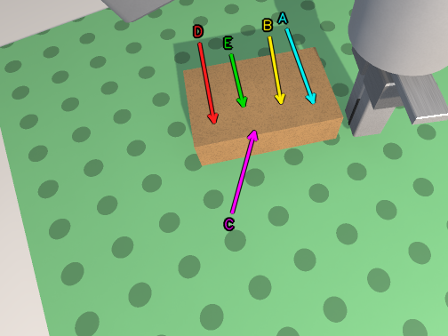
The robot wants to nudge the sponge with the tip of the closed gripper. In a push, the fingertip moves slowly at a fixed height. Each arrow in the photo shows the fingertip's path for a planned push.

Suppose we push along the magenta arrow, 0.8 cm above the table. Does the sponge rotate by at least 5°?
No
